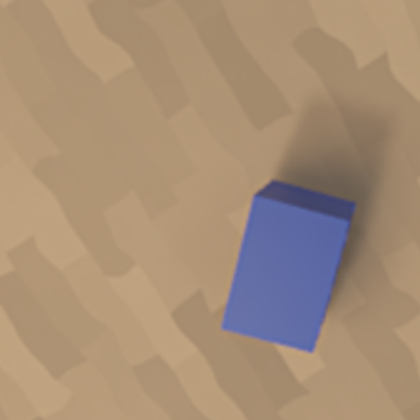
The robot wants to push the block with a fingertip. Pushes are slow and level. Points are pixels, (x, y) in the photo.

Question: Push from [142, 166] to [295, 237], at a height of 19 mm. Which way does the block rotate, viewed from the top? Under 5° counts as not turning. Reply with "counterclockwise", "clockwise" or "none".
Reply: clockwise
